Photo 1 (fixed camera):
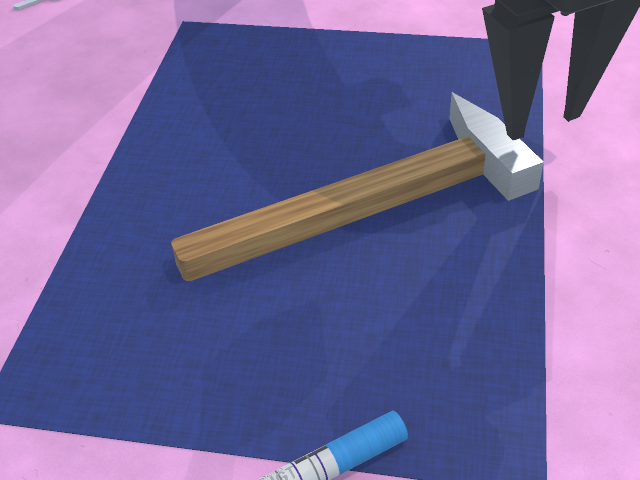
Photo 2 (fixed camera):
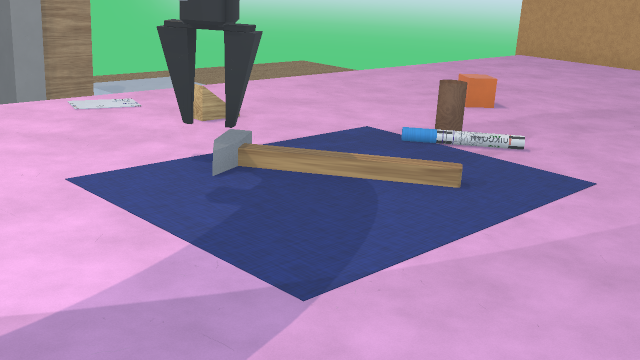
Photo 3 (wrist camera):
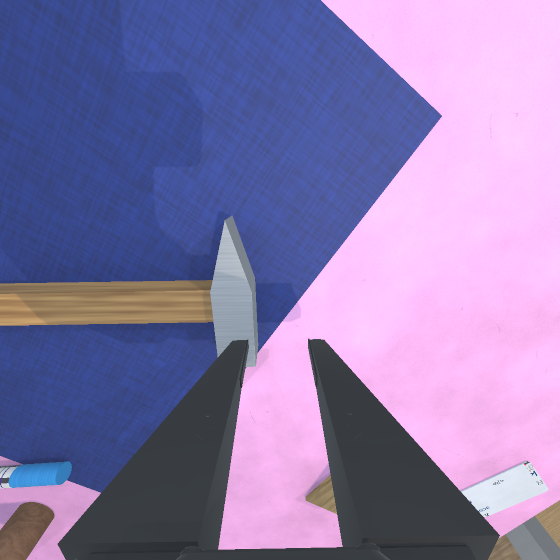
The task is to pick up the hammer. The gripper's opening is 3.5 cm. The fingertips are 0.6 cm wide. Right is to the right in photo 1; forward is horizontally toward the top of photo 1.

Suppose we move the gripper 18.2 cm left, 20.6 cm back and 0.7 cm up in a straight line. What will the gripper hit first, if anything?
Nothing
